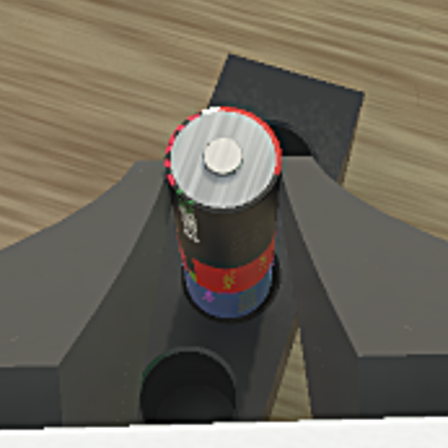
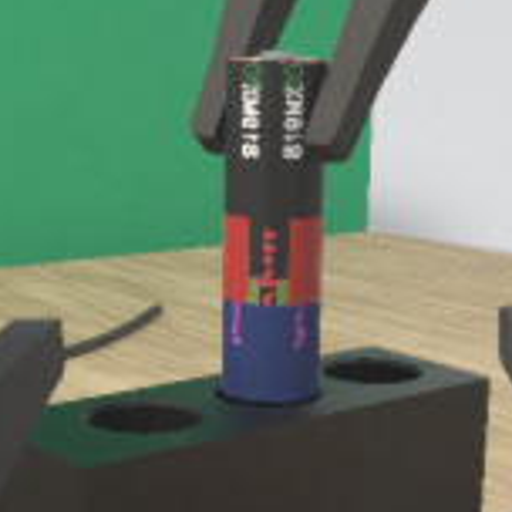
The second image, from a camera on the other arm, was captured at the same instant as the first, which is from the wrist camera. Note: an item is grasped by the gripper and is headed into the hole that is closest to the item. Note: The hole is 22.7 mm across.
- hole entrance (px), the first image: (230, 274)
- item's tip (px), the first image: (228, 276)
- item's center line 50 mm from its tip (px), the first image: (225, 200)
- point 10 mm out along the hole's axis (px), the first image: (230, 261)
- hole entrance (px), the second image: (266, 391)
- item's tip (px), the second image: (269, 390)
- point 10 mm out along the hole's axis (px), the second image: (267, 346)
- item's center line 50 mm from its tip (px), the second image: (275, 157)
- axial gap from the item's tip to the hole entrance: 0.2 mm
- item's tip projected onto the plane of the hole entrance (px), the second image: (269, 391)
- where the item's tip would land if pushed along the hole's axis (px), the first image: (228, 276)
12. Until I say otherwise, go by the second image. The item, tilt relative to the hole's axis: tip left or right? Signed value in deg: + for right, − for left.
+0.1
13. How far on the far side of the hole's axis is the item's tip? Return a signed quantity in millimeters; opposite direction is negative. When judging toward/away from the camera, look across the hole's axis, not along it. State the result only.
+0.1
